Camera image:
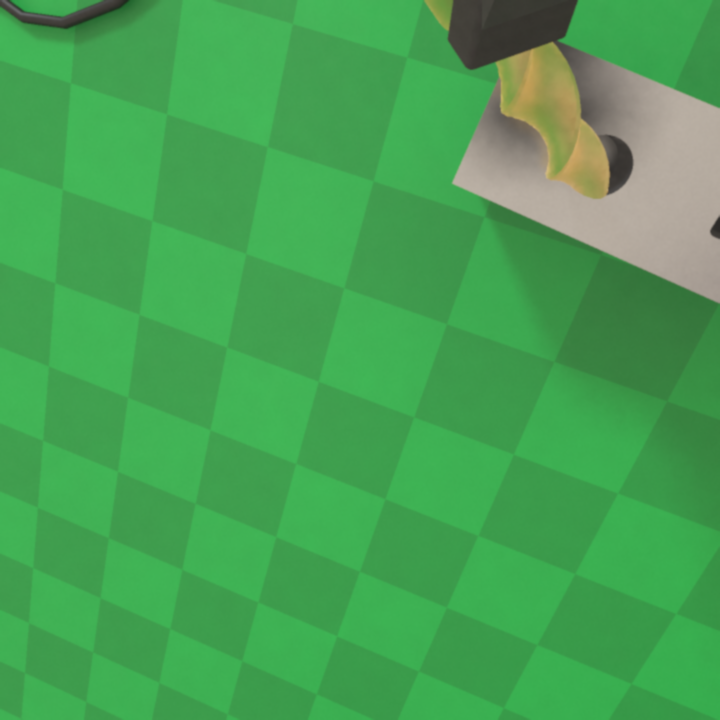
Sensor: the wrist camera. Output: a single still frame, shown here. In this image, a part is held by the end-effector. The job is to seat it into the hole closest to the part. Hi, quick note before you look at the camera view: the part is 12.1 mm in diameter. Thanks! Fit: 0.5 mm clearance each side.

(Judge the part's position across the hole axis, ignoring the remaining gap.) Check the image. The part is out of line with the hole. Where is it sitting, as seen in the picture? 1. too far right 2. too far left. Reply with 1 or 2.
2
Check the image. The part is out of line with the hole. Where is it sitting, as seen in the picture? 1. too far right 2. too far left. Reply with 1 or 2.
2
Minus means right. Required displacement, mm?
-3.5 mm
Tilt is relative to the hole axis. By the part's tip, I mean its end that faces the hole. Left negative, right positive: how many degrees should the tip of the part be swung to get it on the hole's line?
-16.2°
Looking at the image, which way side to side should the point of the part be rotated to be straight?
Left
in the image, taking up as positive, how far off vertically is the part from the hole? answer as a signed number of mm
-2.8 mm
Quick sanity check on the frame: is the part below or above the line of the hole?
Below
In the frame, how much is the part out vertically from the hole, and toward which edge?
2.8 mm, toward the bottom edge
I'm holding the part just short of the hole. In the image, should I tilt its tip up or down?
Up
